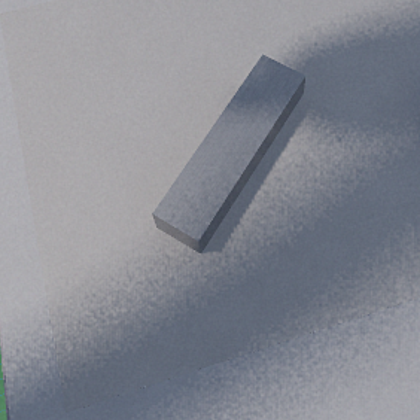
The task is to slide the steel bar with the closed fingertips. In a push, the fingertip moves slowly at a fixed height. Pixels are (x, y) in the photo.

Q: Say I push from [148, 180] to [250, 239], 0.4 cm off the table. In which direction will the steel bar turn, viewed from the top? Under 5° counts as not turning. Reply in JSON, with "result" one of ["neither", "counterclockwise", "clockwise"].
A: {"result": "counterclockwise"}

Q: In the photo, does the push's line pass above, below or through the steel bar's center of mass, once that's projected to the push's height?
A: Below it

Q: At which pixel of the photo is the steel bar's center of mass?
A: [233, 149]

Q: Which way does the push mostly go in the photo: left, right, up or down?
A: right
